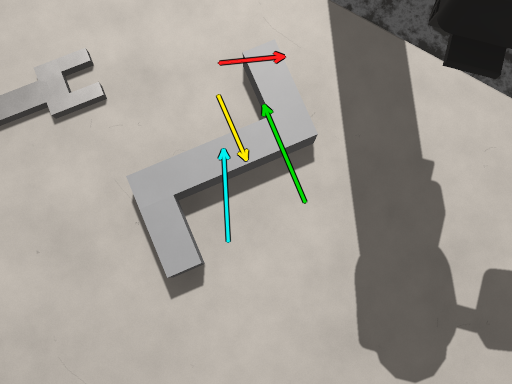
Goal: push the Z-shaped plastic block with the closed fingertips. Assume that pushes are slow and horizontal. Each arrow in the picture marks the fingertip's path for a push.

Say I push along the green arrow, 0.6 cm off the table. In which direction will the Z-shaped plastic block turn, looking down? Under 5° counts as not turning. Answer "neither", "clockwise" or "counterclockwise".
counterclockwise

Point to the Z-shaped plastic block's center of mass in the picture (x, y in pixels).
(223, 159)
